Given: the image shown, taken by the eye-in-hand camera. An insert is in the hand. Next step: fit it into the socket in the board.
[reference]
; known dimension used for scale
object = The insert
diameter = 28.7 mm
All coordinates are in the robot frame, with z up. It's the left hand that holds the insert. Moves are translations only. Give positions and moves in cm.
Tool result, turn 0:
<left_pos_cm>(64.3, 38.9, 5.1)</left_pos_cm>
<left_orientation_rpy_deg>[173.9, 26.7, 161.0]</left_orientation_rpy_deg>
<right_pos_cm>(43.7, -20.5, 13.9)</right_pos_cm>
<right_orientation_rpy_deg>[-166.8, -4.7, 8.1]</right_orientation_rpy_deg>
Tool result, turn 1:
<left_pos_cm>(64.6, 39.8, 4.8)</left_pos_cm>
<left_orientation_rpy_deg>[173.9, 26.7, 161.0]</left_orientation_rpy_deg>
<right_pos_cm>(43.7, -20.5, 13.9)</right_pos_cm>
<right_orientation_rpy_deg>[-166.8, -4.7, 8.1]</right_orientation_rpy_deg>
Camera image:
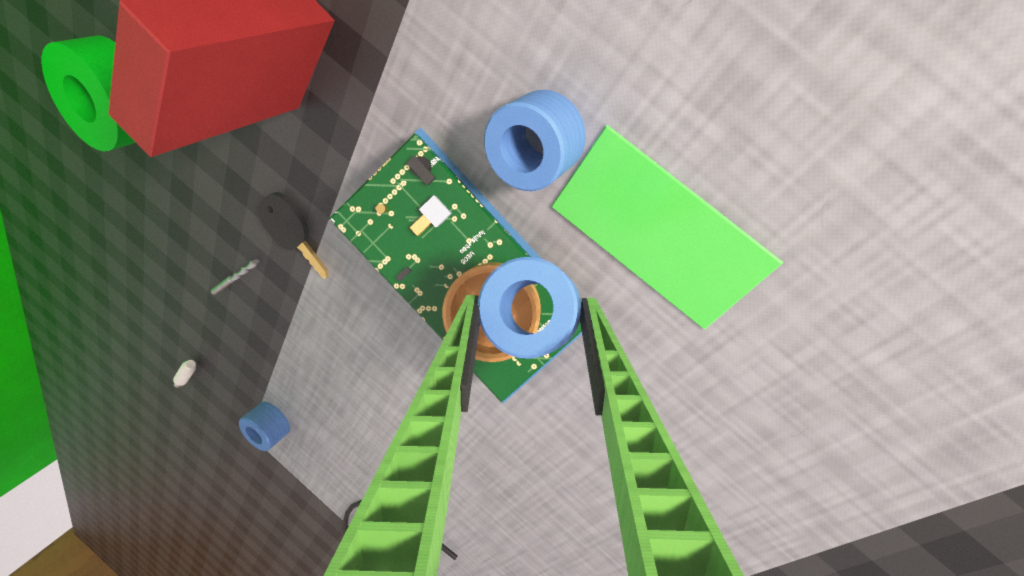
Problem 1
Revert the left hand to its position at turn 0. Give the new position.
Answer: (64.3, 38.9, 5.1)
